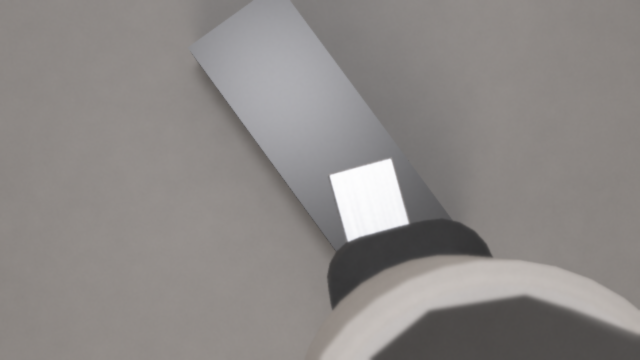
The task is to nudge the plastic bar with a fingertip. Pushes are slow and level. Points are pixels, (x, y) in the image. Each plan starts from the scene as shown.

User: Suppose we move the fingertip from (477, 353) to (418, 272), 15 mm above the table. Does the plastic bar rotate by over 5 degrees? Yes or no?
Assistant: No

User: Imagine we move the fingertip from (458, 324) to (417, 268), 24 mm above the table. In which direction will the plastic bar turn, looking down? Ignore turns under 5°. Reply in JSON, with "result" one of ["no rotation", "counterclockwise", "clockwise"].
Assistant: {"result": "no rotation"}

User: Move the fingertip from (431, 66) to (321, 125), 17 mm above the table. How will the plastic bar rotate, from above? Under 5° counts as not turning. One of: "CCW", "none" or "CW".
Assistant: CCW

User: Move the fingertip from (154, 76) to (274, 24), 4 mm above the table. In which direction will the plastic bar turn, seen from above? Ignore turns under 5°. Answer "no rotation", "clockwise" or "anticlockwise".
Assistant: clockwise

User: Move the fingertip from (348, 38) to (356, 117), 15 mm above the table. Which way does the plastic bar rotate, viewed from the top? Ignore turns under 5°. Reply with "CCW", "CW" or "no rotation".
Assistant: no rotation

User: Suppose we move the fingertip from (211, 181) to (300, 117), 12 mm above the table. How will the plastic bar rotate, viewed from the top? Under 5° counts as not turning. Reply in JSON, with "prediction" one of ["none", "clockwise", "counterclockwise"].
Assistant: {"prediction": "clockwise"}
